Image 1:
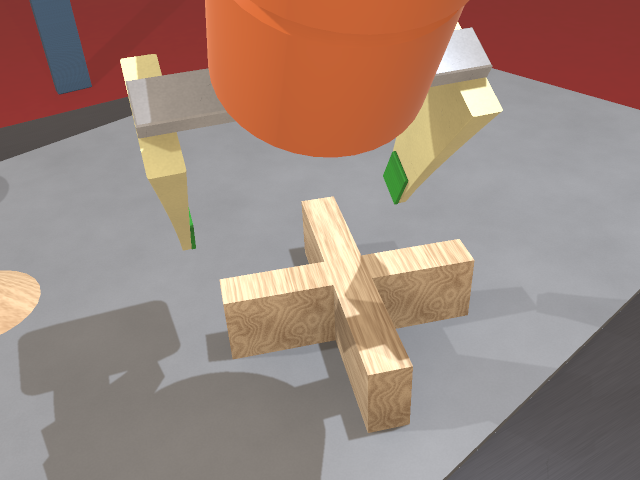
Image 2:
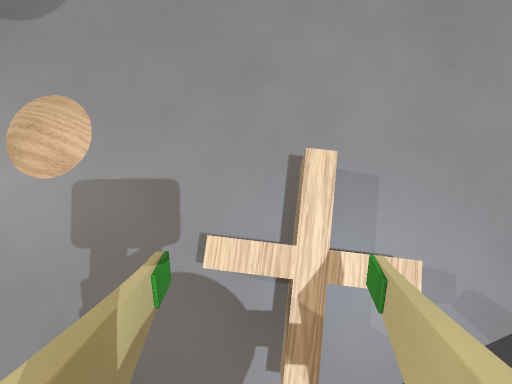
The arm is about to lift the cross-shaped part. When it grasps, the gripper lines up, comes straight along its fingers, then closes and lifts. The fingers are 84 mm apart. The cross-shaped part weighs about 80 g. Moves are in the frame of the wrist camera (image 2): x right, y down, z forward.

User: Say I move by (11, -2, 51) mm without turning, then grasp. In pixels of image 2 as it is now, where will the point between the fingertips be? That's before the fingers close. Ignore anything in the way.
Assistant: (284, 245)

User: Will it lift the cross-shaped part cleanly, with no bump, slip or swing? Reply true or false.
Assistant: false
